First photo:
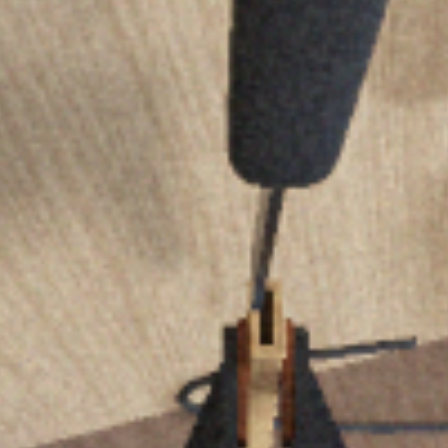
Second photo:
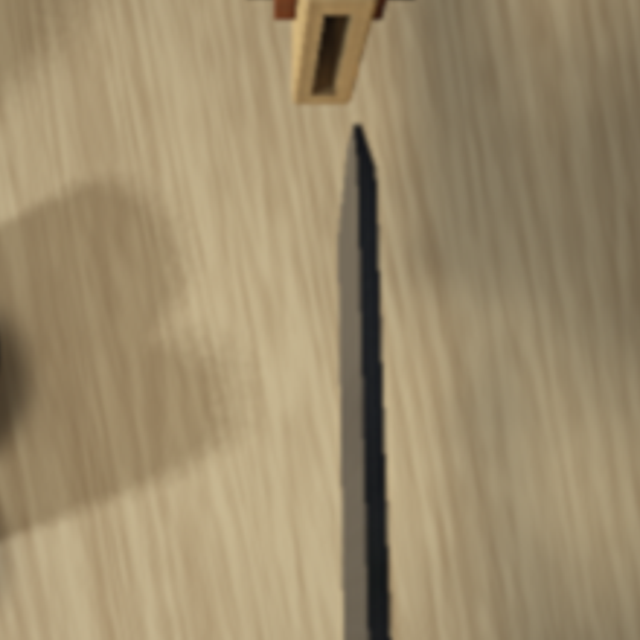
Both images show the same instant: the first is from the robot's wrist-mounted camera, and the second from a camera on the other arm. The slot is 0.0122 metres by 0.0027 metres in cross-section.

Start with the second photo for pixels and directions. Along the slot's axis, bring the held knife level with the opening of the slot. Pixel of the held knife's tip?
(354, 68)
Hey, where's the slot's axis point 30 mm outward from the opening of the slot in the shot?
(329, 355)
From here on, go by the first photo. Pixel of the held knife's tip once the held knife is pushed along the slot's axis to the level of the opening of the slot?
(252, 309)
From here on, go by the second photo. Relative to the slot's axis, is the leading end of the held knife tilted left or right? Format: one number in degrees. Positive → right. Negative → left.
-1
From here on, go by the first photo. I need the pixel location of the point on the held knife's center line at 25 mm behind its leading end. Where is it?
(261, 249)
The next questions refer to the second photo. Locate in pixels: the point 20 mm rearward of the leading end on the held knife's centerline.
(358, 318)
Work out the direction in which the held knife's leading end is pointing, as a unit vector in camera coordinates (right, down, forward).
[0.02, -0.97, 0.25]
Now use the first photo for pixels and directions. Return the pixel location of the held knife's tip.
(254, 292)
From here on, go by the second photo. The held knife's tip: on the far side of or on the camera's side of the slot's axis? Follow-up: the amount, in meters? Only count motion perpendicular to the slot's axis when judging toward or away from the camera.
0.0018 m to the far side
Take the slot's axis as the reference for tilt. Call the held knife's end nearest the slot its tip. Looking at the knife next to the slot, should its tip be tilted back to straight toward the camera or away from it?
Its tip should be tilted back toward the camera.
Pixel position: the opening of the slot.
(330, 58)
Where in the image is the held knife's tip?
(354, 137)
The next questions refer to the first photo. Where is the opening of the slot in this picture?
(266, 316)
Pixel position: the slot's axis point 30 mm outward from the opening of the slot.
(274, 237)
